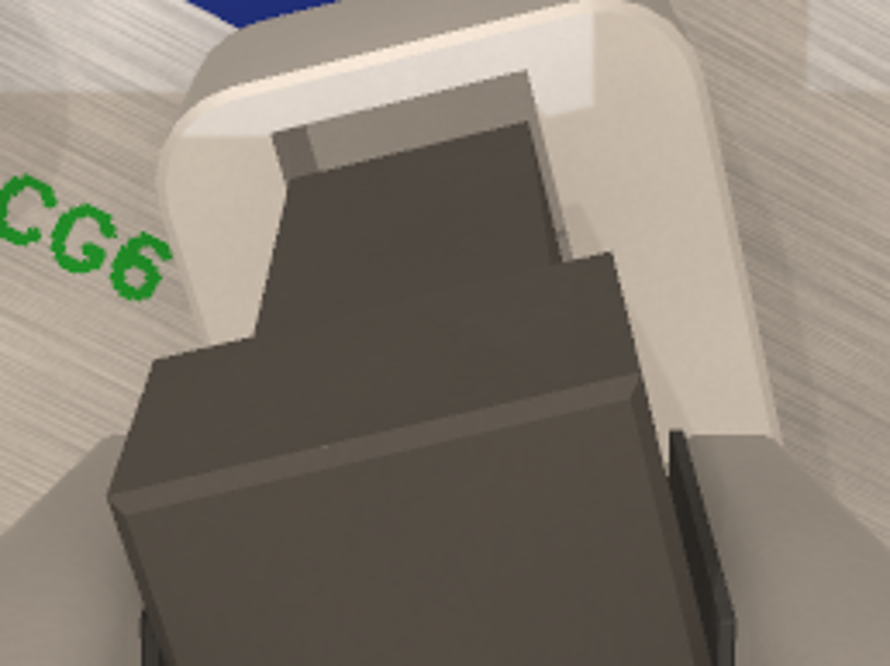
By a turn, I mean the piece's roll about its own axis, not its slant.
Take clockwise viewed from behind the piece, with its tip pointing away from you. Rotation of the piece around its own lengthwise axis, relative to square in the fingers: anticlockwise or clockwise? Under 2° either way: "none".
Anticlockwise
